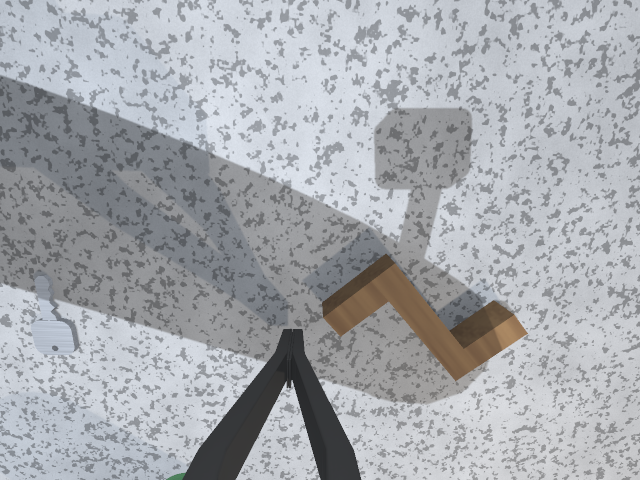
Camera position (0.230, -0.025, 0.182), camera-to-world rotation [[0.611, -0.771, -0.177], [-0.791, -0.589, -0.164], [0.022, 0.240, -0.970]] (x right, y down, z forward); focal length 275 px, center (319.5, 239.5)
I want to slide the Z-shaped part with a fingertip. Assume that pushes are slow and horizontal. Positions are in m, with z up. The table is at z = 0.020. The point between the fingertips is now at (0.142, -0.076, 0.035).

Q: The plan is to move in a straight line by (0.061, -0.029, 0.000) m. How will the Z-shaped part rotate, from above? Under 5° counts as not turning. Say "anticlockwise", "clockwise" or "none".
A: clockwise

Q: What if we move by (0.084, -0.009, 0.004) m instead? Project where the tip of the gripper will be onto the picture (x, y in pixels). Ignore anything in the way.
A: (396, 245)
